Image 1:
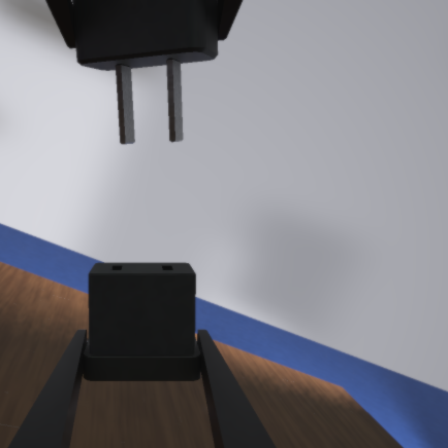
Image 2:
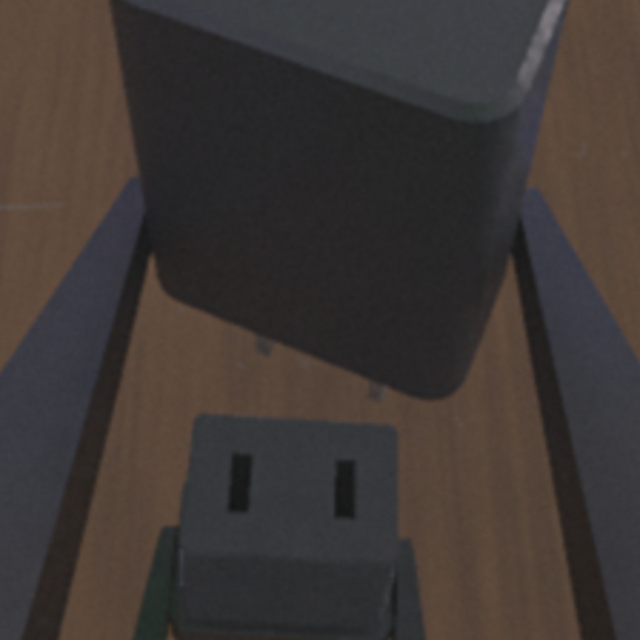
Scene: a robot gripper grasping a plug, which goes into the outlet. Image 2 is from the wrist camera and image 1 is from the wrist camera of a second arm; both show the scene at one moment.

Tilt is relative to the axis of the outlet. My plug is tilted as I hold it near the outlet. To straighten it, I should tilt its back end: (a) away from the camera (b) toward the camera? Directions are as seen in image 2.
a
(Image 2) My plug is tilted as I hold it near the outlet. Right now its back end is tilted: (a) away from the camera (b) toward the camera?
b
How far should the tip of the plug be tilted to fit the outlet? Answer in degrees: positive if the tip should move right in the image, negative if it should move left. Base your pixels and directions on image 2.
-2.6°
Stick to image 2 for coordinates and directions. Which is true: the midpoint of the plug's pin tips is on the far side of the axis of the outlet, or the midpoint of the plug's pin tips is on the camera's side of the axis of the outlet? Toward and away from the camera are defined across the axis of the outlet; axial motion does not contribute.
far side
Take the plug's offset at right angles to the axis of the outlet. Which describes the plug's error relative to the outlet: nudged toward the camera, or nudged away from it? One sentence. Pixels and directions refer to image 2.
It's nudged away from the camera.
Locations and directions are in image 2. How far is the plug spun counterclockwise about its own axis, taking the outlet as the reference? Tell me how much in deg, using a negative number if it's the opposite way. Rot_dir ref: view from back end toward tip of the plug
-21.0
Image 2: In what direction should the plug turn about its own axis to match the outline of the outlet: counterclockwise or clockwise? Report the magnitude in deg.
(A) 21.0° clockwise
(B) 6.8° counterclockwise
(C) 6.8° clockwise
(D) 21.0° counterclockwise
D
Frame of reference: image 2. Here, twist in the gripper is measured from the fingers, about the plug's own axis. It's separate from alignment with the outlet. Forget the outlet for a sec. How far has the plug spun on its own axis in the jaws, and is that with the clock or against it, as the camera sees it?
21.4 degrees with the clock
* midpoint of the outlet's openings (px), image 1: (142, 267)
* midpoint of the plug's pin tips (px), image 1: (151, 142)
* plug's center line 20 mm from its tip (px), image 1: (147, 56)
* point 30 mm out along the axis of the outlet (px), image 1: (142, 146)
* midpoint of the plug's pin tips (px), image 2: (329, 352)
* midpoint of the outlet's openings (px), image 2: (292, 485)
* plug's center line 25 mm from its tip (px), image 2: (332, 238)
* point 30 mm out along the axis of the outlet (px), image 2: (306, 360)
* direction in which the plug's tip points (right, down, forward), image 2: [-0.02, 0.63, 0.77]
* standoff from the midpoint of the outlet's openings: 31.0 mm
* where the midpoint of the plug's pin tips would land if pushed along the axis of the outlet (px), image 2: (312, 482)
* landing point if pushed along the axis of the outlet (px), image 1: (151, 267)
